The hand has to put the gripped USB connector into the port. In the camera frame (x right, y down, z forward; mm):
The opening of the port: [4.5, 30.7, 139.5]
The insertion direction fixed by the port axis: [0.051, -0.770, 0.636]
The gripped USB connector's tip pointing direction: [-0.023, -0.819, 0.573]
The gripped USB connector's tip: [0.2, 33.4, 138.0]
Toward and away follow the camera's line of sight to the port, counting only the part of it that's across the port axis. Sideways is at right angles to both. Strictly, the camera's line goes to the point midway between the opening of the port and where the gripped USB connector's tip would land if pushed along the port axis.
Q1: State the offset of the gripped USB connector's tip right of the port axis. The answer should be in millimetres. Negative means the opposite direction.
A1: -4.2

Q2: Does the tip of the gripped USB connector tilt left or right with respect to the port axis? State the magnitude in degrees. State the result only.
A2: 4 degrees left

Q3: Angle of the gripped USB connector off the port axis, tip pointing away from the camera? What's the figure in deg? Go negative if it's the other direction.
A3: -5

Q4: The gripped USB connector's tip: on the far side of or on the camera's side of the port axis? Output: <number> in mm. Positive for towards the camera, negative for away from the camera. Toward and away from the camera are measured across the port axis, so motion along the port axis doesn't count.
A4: -0.6
